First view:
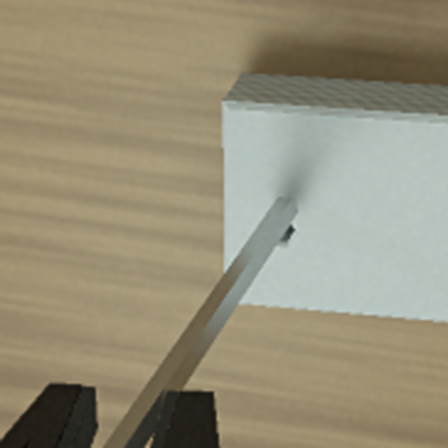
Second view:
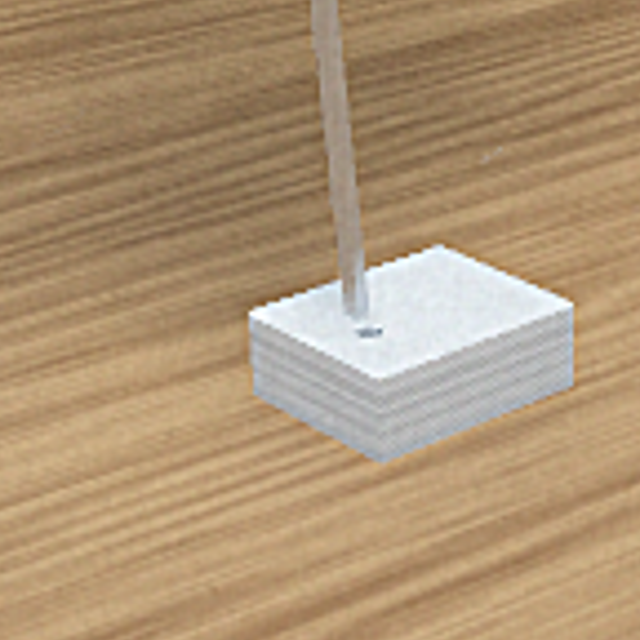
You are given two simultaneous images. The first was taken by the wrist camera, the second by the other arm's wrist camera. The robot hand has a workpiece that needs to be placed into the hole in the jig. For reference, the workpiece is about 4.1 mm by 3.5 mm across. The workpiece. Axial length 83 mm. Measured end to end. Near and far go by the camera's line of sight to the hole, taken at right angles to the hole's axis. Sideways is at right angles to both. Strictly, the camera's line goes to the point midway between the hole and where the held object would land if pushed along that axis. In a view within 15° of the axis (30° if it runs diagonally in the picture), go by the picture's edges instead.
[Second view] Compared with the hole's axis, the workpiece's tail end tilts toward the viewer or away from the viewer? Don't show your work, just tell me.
toward
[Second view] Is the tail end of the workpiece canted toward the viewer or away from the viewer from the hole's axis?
toward
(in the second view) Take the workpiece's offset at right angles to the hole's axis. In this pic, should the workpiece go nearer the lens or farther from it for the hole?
Nearer
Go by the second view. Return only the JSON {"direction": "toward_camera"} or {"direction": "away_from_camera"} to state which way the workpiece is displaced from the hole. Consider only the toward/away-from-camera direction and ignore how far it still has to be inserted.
{"direction": "away_from_camera"}
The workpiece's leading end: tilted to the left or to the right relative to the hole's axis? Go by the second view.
right
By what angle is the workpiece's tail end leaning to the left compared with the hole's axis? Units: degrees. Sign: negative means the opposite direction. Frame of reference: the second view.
3.7
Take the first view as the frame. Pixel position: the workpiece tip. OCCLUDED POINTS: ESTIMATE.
(285, 209)
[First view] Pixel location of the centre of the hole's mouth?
(279, 230)
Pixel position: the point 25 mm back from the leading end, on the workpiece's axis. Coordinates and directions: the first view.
(234, 283)
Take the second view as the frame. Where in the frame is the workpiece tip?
(357, 311)
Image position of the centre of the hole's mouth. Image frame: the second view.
(368, 330)
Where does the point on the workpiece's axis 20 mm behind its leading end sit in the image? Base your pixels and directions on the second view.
(343, 186)
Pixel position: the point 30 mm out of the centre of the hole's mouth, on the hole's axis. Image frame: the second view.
(361, 130)
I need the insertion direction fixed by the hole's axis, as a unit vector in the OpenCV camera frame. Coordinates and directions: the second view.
[0.01, 0.87, 0.49]
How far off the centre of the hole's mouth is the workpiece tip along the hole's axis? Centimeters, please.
0.13 cm
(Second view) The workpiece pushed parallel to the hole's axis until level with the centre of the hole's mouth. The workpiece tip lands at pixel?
(357, 320)
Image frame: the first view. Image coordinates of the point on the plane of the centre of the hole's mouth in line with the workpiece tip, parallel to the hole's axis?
(286, 205)
